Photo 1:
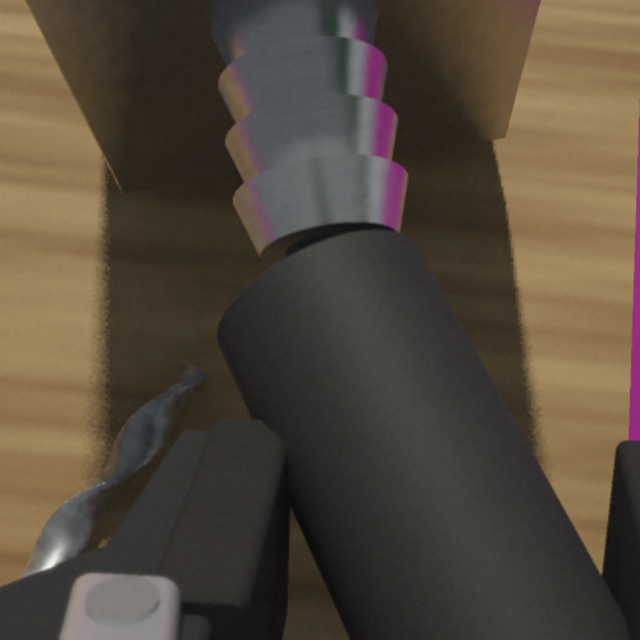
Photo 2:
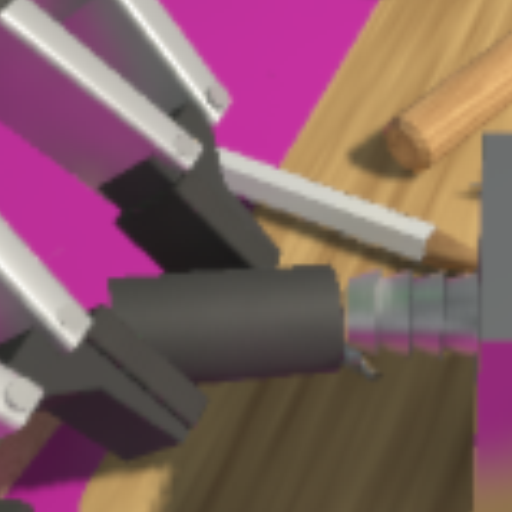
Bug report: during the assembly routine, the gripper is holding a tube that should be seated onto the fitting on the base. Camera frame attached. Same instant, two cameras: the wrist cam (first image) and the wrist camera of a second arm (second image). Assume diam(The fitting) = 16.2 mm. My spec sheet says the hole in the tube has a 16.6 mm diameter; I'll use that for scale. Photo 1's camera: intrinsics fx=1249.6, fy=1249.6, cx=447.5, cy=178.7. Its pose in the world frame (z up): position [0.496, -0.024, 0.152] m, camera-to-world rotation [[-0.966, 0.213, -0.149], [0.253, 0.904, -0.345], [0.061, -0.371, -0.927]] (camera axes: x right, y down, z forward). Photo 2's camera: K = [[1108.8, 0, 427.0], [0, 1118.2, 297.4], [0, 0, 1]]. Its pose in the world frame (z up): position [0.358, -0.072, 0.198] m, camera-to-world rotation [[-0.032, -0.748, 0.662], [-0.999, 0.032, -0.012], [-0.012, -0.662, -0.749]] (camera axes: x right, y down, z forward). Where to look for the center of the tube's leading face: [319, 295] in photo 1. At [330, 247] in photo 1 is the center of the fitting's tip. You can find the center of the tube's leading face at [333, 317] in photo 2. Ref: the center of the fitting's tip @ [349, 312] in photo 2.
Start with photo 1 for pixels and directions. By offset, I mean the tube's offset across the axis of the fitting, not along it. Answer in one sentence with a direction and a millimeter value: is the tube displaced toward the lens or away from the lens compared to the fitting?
It is displaced 3 mm away from the lens.
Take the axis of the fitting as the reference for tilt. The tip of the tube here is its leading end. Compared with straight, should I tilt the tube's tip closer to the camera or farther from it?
Closer to the camera.
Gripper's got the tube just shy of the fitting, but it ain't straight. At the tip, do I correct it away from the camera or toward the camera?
Toward
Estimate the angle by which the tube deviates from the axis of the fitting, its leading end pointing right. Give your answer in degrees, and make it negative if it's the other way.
-16
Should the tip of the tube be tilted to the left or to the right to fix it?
The tip should be tilted to the right.
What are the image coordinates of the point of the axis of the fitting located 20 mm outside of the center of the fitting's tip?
[364, 469]
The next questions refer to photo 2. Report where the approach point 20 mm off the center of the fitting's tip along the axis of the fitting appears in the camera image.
[240, 309]
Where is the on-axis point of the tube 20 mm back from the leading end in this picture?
[225, 326]
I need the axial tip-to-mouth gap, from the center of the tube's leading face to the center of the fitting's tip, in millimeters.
3
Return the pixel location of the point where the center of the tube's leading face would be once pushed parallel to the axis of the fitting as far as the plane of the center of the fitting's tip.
[351, 318]
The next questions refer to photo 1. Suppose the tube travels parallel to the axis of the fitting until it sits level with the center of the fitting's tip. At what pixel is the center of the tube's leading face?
[314, 261]
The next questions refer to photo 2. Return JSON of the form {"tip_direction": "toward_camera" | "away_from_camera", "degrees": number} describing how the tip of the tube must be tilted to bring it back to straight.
{"tip_direction": "toward_camera", "degrees": 18}
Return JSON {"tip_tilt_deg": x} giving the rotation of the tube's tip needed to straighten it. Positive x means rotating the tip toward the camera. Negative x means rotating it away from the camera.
{"tip_tilt_deg": 18}
